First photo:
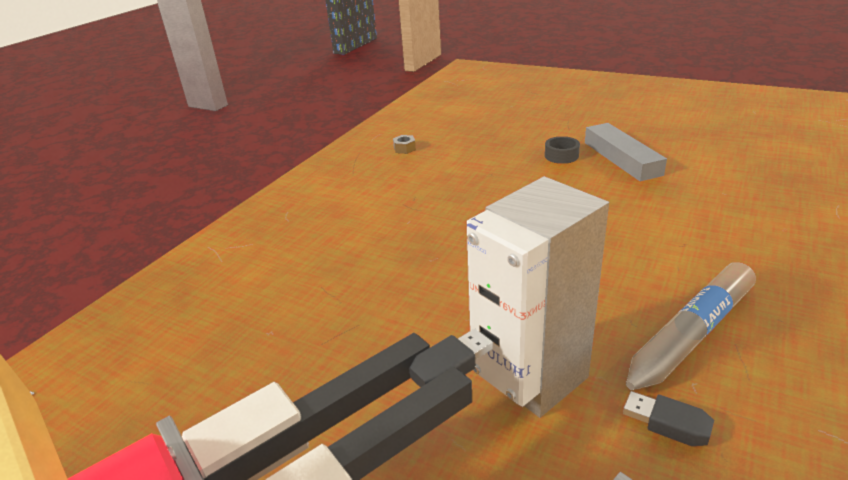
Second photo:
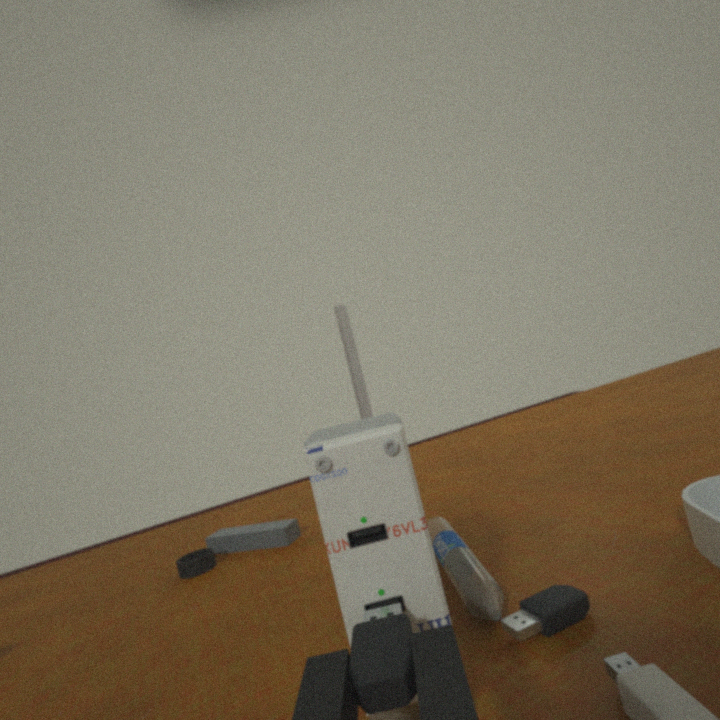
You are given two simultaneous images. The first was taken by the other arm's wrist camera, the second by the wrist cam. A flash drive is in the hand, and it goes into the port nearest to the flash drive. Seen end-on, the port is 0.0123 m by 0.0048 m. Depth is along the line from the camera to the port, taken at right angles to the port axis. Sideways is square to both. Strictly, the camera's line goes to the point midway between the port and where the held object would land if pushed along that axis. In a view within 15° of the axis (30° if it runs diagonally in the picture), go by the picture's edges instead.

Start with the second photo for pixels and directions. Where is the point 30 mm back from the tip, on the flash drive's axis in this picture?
(384, 674)
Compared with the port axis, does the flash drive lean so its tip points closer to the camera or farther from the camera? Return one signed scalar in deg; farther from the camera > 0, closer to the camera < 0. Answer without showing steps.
-1
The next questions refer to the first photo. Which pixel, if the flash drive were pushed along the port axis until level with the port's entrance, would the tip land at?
(488, 335)
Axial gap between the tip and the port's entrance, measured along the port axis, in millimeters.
3 mm
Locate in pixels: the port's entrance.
(489, 335)
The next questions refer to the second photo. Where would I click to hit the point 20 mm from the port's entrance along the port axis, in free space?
(389, 642)
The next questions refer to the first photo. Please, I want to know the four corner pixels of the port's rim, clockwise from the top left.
(479, 325), (499, 338), (499, 346), (479, 333)
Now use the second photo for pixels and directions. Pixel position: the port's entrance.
(385, 608)
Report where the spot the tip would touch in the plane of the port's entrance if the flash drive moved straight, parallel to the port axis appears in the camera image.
(382, 609)
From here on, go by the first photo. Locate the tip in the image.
(483, 338)
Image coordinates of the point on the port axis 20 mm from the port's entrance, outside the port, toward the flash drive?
(457, 357)
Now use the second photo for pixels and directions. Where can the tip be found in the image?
(383, 613)
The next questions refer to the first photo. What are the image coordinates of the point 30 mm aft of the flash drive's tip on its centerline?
(431, 370)
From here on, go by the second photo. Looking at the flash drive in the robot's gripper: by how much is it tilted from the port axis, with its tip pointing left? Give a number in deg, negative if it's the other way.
-3
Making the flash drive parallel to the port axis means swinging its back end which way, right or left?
right
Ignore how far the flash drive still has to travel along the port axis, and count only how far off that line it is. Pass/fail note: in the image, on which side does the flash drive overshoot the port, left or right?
Left
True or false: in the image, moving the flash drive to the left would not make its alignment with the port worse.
False
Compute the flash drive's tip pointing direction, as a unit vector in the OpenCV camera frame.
[0.03, 0.01, 1.00]
